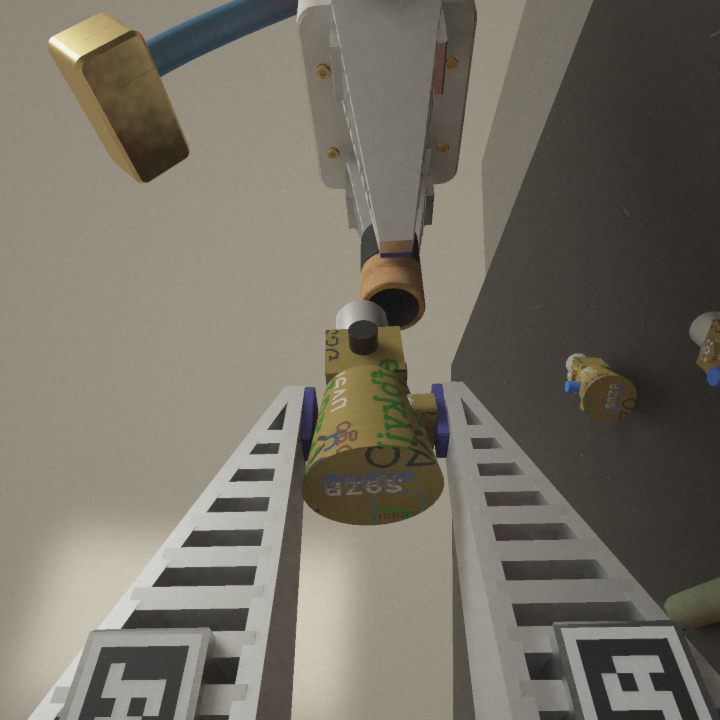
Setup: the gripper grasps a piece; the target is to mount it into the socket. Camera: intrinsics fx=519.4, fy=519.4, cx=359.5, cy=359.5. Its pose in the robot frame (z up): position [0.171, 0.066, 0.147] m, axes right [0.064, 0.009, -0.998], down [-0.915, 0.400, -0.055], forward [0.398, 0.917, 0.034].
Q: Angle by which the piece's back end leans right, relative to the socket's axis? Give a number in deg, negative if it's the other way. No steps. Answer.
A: 3
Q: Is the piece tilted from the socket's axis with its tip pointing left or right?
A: Left
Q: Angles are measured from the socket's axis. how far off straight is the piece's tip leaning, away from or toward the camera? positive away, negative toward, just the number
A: +3°
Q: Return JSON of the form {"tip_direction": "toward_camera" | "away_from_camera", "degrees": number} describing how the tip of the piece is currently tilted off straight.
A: {"tip_direction": "away_from_camera", "degrees": 3}
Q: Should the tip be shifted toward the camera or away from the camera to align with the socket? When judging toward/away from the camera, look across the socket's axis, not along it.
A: Toward
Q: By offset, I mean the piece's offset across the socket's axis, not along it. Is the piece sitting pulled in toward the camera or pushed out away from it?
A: Pushed out away from the camera, 3.1 mm.
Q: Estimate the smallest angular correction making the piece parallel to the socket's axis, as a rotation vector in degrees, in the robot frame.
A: [-1, 3, -3]
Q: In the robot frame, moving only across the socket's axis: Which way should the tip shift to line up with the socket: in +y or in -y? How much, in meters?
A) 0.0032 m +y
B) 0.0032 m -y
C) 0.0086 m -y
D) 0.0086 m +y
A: B
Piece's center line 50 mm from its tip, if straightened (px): (359, 476)
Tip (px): (361, 319)
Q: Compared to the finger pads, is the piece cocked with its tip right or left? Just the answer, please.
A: Left
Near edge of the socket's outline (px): (392, 288)
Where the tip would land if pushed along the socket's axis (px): (361, 318)
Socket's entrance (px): (392, 309)
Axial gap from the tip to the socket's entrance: 0.0006 m
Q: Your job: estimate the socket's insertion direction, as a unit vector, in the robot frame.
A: [0.94, 0.33, 0.06]
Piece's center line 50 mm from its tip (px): (371, 468)
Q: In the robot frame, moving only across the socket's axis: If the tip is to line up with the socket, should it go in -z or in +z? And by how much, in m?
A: -z, 0.0087 m
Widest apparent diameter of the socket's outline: 53 px
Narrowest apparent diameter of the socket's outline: 40 px
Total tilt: 4°
